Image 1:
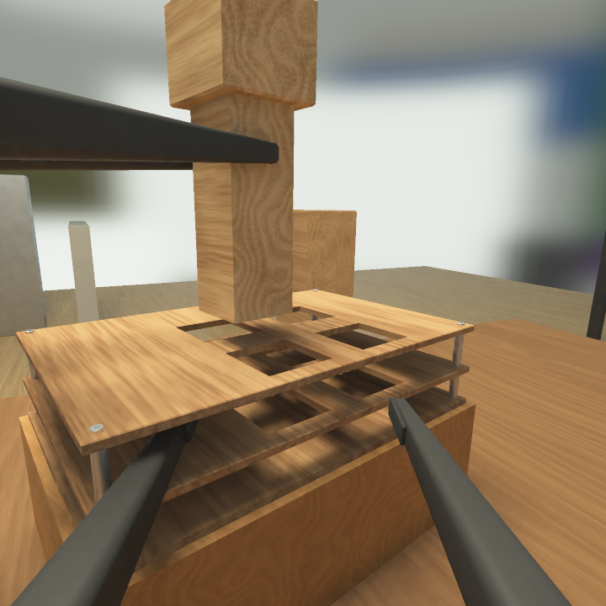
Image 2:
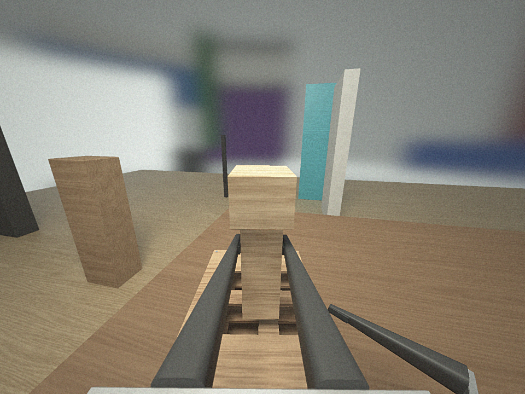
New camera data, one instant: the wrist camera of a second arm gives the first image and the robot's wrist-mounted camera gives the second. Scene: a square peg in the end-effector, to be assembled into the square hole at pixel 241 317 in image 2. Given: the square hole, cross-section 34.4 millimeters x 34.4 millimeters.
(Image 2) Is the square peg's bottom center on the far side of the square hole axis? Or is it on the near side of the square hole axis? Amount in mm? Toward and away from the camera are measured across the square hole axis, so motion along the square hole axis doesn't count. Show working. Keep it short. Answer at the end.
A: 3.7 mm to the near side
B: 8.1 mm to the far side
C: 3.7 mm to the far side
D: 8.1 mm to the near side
Image 2: bottom at x=260, y=304, square hole at x=241, y=317
Image 1: bottom at x=245, y=311, square hole at x=219, y=329
Let g be the gap along the axis, d the offset away from image 2's camera, and s the offset to the right in image 2
s ≈ 19.2 mm
In image 2 it looks 10.2 mm out along the axis: 0.65 g + 0.76 d - 0.05 s = 10.2
In image 1 it looks 8.4 mm out along the axis: 0.96 g + 0.14 d - 0.23 s = 8.4
Solving: g = 12.8 mm, d = 3.7 mm
Answer: C

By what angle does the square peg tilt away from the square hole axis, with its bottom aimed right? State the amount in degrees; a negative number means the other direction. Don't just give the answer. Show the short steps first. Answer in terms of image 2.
Bottom at x=260, y=304
50 mm back along its center line: x=260, y=262
If it were straight, that would be at x=260, y=262
The difference has a component of 0.0 px right
At about 1.06 px/mm, that's 0.0 / 1.06 = 0.0 mm
Its rear end leans asin(0.0 / 50) = 0° that way
Answer: 0
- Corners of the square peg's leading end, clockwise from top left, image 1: x=198, y=310, x=253, y=301, x=292, y=312, x=234, y=323
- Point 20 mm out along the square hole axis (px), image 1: x=217, y=292
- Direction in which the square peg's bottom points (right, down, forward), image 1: [-0.01, 0.97, 0.24]
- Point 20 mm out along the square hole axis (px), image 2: x=241, y=302
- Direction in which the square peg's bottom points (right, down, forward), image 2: [-0.01, 0.96, 0.30]
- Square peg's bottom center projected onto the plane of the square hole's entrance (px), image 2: x=260, y=313
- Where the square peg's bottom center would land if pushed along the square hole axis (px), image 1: x=245, y=335
